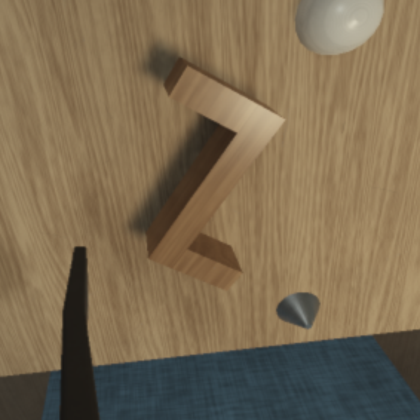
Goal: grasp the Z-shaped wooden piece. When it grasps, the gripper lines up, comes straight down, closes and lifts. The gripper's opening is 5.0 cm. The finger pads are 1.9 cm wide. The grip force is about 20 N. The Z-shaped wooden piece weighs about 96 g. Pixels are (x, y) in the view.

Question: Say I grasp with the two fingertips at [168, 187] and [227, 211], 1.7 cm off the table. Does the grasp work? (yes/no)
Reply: yes
